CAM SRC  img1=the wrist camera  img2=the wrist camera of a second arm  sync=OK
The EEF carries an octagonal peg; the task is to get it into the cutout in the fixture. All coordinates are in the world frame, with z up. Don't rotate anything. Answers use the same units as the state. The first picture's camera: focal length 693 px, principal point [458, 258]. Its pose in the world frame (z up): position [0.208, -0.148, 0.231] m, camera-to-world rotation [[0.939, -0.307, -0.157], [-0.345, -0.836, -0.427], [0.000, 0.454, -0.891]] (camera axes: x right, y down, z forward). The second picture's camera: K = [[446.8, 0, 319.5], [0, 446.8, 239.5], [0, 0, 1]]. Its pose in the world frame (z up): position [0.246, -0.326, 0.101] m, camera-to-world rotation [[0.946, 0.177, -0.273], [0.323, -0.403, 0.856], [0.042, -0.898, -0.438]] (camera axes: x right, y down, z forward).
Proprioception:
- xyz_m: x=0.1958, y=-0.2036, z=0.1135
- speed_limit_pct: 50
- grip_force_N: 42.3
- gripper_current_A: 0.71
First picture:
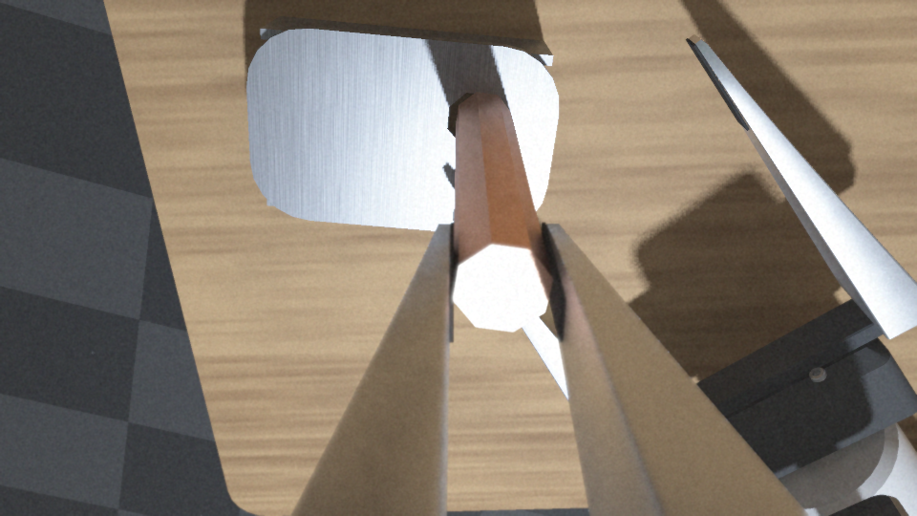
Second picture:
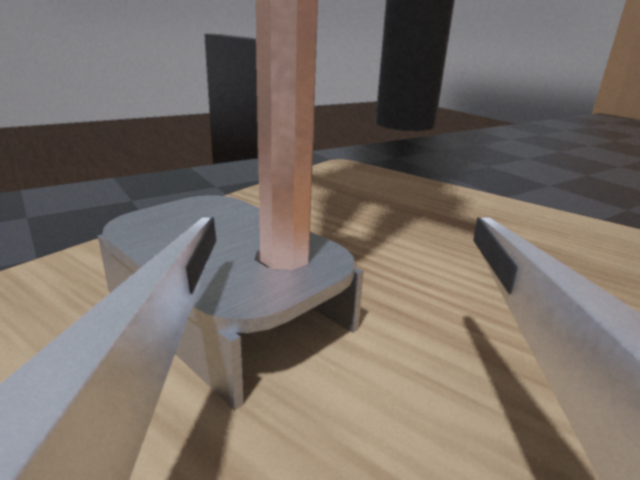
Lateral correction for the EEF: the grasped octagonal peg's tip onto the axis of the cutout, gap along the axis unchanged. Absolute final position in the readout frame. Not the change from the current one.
x=0.1934, y=-0.2030, z=0.1135
